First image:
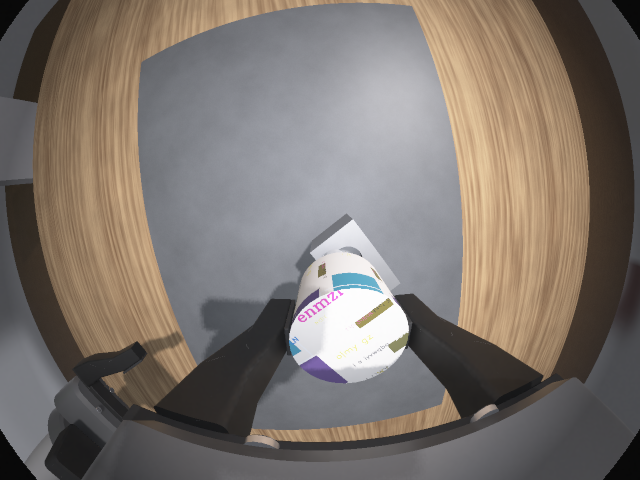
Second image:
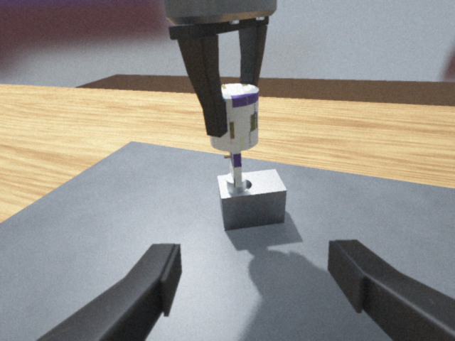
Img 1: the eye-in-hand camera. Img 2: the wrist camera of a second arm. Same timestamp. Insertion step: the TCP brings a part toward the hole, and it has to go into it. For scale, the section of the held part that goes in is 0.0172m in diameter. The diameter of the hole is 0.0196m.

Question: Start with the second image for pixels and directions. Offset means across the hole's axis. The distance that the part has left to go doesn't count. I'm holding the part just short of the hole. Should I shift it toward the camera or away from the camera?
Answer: I should shift it away from the camera.
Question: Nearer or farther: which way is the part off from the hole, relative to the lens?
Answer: Nearer
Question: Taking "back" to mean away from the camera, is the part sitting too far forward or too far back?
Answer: too far forward
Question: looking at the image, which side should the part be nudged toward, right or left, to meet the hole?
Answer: right
